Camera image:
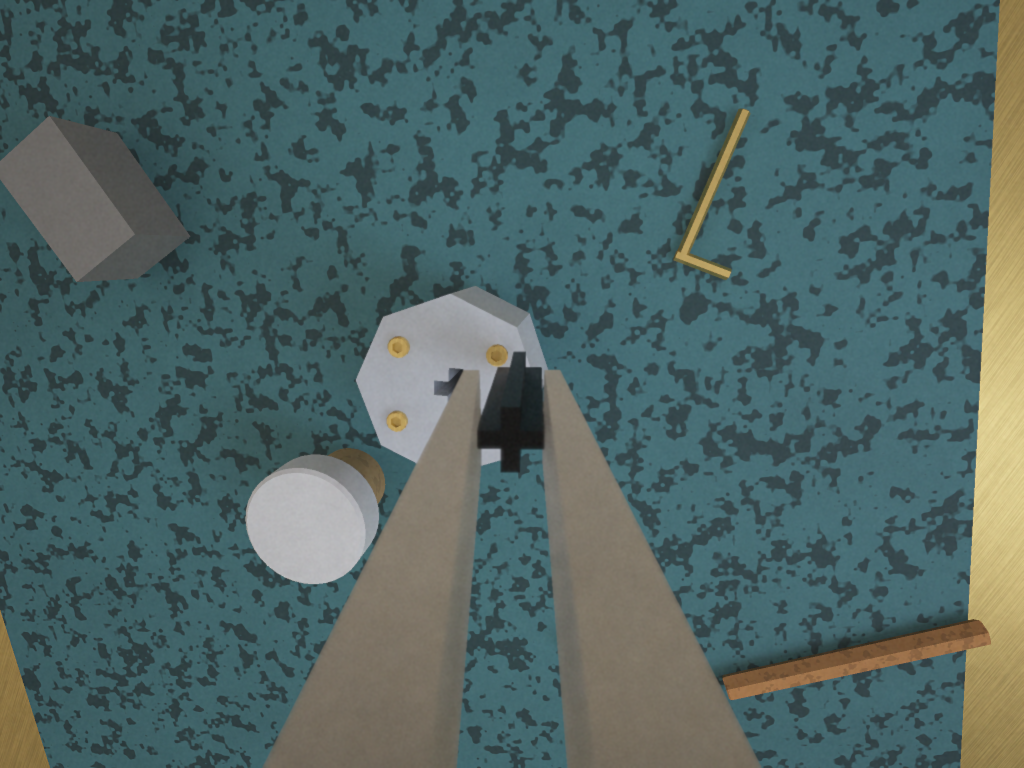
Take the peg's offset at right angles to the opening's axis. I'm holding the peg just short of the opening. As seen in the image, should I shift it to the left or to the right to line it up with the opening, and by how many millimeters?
To the left, 16.8 mm
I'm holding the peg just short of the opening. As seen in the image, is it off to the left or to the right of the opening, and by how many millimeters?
To the right, 16.8 mm
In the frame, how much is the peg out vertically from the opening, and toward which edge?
6.6 mm, toward the top edge
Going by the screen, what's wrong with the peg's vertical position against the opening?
It's high
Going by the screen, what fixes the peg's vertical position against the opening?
Bring it lower
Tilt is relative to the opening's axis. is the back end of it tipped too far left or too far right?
right
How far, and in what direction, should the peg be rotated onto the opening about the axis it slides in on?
4 degrees clockwise
